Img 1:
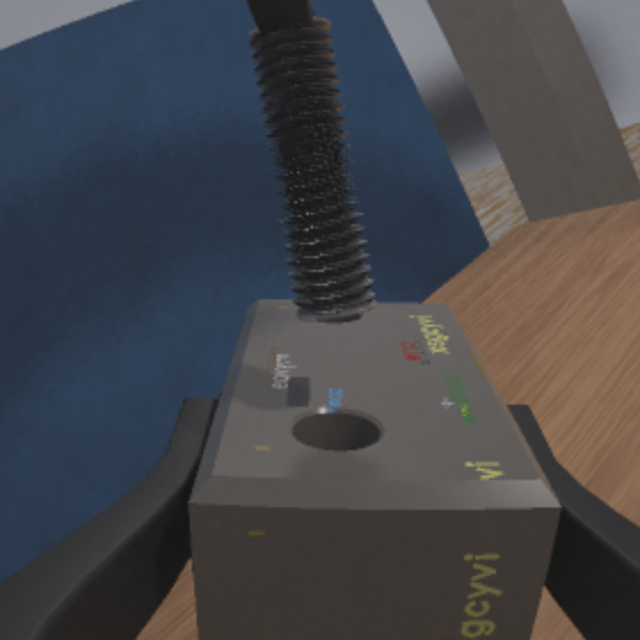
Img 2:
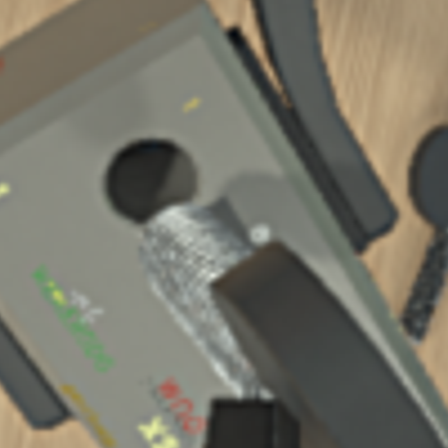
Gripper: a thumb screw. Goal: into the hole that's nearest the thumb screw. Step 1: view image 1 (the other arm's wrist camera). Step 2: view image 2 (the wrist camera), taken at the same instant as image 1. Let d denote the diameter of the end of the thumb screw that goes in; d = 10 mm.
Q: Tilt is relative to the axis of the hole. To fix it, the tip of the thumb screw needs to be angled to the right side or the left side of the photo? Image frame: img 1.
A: It needs to be angled to the left side.
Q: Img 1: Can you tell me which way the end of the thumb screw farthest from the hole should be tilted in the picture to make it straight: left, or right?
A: Right
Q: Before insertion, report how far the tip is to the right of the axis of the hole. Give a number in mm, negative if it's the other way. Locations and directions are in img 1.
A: -1
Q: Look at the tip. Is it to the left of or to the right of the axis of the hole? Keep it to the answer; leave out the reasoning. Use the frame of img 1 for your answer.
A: Left
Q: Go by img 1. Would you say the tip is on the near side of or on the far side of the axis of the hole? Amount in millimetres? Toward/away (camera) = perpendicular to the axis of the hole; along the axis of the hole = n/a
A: Far side, 2 mm
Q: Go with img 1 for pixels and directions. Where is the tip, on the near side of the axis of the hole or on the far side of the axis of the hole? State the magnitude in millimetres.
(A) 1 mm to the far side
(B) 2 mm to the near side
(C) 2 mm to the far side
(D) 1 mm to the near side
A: C
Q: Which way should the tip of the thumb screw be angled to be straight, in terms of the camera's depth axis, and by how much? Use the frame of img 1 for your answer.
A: Away from the camera, 7°
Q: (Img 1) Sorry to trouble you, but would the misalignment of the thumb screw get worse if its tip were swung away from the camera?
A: No
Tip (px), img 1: (335, 311)
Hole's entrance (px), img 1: (336, 427)
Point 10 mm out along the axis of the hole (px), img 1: (339, 351)
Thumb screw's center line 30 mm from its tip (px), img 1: (294, 59)
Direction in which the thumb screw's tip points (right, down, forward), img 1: [0.16, 0.98, 0.15]
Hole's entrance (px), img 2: (152, 183)
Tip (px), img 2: (179, 245)
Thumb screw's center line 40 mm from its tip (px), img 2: (340, 431)
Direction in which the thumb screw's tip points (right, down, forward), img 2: [-0.40, -0.37, 0.84]
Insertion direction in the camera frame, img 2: [-0.18, -0.38, 0.91]
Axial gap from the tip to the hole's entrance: 14 mm
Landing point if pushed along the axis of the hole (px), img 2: (166, 196)
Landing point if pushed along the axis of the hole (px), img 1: (331, 419)
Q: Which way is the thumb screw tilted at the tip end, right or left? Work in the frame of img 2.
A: Left
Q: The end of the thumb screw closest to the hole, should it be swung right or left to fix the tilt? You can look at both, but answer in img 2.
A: It should be swung right.
